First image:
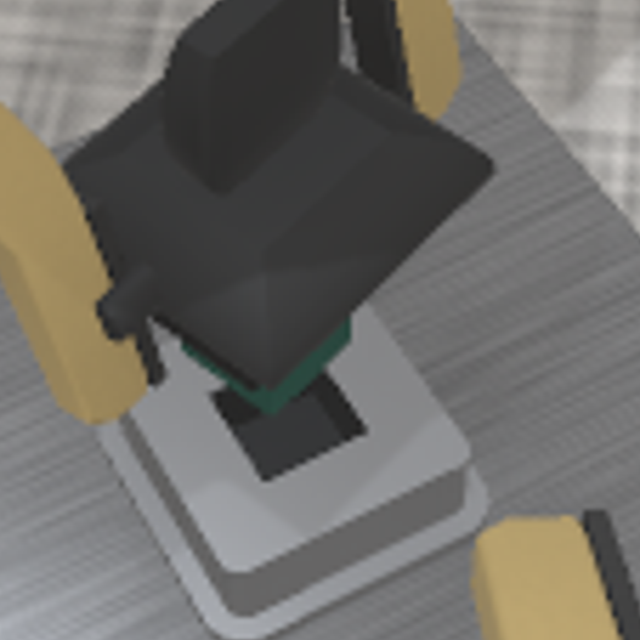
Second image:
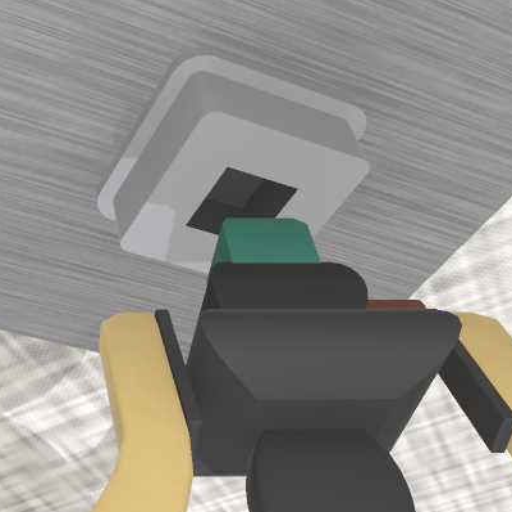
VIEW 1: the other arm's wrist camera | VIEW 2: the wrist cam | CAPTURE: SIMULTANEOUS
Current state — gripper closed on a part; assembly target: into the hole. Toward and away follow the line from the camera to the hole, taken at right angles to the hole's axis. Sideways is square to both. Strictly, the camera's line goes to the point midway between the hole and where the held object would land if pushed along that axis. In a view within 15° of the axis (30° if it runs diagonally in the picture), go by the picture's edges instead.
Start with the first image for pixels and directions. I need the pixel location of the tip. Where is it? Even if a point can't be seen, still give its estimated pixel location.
(267, 358)
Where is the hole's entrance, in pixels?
(287, 413)
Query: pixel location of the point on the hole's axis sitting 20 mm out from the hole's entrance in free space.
(280, 262)
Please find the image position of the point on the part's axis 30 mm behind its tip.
(254, 98)
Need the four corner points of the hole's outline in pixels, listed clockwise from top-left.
(207, 394), (310, 346), (369, 431), (263, 483)
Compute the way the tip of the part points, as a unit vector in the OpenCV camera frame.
[0.04, 0.52, 0.86]
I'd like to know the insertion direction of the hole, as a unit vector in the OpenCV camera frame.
[0.05, 0.53, 0.85]
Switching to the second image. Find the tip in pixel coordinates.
(251, 242)
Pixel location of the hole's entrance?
(240, 207)
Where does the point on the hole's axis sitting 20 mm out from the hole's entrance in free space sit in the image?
(282, 336)
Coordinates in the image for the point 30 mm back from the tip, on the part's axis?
(322, 479)
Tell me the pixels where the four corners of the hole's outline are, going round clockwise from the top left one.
(227, 166), (298, 189), (253, 245), (185, 225)
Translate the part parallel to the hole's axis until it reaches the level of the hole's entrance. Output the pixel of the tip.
(237, 199)
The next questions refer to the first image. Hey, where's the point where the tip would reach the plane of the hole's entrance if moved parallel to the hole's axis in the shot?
(270, 409)
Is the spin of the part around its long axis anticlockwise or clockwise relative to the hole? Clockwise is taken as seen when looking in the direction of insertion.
anticlockwise
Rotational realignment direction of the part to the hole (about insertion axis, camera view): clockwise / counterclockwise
clockwise
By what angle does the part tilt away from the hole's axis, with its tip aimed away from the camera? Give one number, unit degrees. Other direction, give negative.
1
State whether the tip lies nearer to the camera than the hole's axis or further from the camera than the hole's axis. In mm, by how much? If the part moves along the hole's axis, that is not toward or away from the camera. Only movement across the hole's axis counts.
0 mm
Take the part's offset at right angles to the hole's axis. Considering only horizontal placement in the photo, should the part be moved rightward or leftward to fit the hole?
It should be moved rightward.
